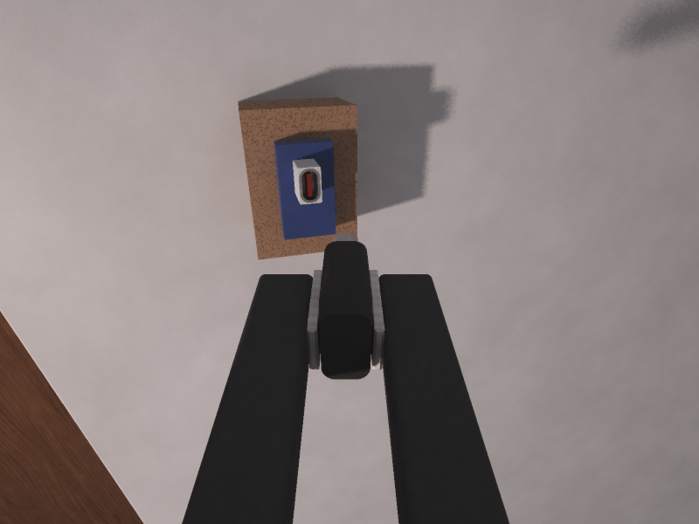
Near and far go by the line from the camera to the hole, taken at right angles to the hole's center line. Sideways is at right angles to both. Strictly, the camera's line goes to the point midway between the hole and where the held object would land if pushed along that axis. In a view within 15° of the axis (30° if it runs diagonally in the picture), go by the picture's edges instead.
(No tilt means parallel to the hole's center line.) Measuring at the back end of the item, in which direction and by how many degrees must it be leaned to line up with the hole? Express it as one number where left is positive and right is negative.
-12°
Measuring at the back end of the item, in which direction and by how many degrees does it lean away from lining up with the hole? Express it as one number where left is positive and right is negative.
+12°
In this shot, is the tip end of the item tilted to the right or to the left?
It's tilted to the right.
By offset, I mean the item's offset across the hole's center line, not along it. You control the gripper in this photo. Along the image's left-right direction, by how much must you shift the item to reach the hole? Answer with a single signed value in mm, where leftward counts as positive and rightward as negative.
-1.0 mm
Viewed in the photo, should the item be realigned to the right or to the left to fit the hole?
Right
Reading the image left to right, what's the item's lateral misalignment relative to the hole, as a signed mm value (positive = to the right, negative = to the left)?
-1.0 mm
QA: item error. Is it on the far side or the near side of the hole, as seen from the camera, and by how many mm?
Near side, 3.4 mm
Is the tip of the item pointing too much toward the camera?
No
